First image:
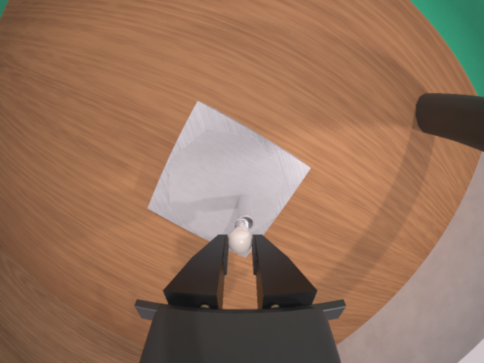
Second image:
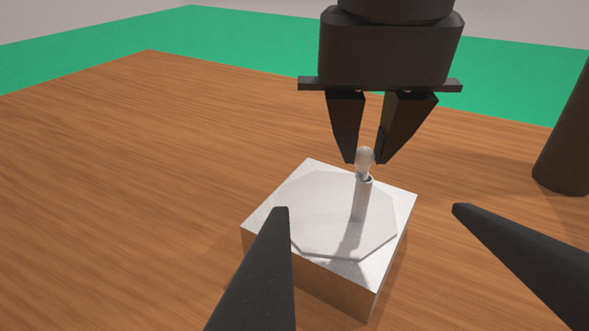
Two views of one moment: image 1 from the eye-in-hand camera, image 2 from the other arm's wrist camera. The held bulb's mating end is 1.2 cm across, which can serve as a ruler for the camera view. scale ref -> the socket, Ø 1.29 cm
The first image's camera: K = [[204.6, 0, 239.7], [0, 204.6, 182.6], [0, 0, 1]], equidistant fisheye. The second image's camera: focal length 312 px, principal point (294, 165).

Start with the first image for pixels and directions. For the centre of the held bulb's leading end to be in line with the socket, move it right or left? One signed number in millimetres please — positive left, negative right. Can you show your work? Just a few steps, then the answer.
Leading end at (241, 223), socket at (245, 223)
Gap along the axis ≈ 0.8 mm
Pushed straight in, it lands at (241, 223)
Its miss has a component of 4.0 px left
Scale that way ≈ 1.13 px/mm
Offset = 4.0 / 1.13 = 3.5 mm
Answer: -3.5
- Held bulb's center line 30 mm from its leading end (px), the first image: (239, 246)
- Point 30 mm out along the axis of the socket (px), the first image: (246, 243)
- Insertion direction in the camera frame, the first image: [0.00, -0.32, 0.95]
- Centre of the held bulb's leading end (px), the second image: (361, 177)
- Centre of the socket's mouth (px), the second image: (364, 177)
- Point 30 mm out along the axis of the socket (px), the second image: (369, 150)
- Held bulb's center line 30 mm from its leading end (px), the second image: (364, 152)
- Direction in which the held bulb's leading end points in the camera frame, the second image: [0.05, 0.74, 0.67]
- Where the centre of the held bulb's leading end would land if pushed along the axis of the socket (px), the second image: (361, 177)
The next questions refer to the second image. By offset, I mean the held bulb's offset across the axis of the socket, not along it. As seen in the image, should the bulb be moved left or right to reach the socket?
Right
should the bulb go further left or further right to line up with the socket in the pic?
further right
